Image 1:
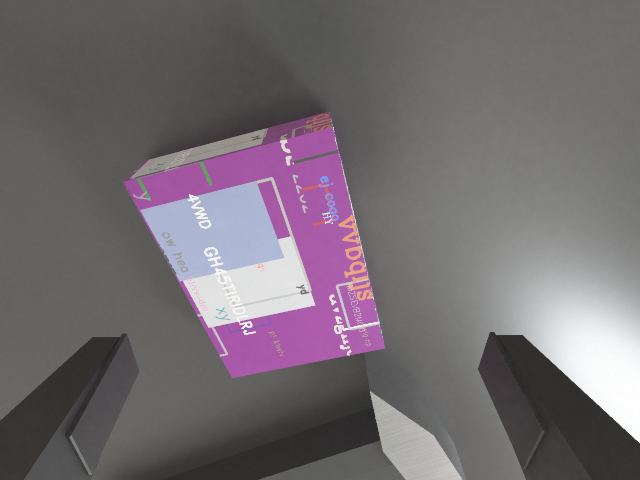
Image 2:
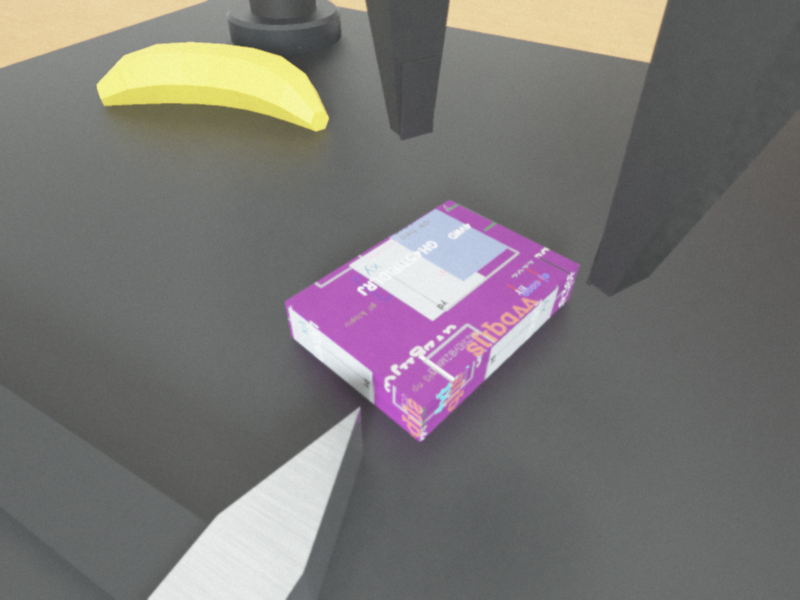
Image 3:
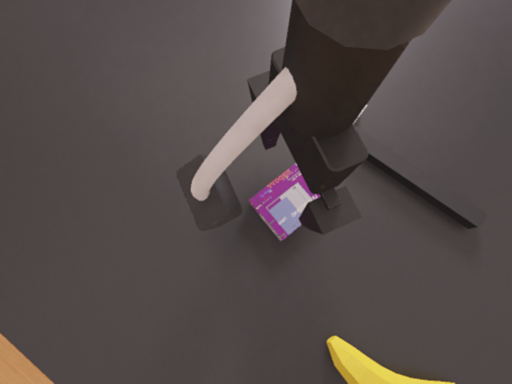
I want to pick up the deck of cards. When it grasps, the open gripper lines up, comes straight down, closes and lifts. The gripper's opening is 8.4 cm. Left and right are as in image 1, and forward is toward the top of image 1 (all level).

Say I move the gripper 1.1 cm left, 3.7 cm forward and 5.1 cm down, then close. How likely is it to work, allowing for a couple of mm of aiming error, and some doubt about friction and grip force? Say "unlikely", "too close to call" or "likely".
unlikely

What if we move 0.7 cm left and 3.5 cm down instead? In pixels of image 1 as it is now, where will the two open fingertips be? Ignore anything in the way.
(154, 268) and (421, 268)

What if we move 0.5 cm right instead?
(156, 352) and (505, 350)

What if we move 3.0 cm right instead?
(259, 350) and (604, 348)

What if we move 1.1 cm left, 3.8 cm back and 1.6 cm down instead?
(148, 396) and (407, 394)
